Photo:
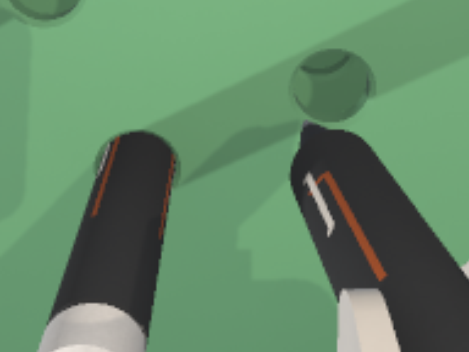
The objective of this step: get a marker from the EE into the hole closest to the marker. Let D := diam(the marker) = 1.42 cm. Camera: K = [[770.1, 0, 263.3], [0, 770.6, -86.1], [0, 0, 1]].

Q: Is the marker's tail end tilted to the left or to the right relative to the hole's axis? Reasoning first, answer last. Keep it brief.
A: Leading end at (306, 123)
50 mm back along its center line: (384, 261)
If it were straight, that would be at (338, 320)
The difference has a component of 56.3 px to the right
At about 8.13 px/mm, that's 56.3 / 8.13 = 6.9 mm
Its tail end leans asin(6.9 / 50) = 8° that way, so its leading end points to the left
Final answer: Right

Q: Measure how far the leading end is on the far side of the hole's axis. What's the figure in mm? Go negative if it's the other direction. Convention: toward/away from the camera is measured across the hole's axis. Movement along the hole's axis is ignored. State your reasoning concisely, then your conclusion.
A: Leading end at (306, 123), hole at (332, 90)
Gap along the axis ≈ 3.5 mm
Pushed straight in, it lands at (304, 114)
Its miss has a component of 18.7 px further from the camera
Scale that way ≈ 4.83 px/mm
Offset = 18.7 / 4.83 = 3.9 mm
Final answer: 3.9

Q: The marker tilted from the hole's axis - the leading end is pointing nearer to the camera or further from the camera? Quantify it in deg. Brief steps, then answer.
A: If it were straight, the marker would be seen about 28° from end-on
It's seen about 22° from end-on
Its tail end leans 28 - 22 = 6° nearer to the camera, so its leading end points further from the camera
Final answer: 6° further

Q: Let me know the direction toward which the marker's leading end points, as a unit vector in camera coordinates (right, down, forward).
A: [-0.14, -0.07, 0.99]
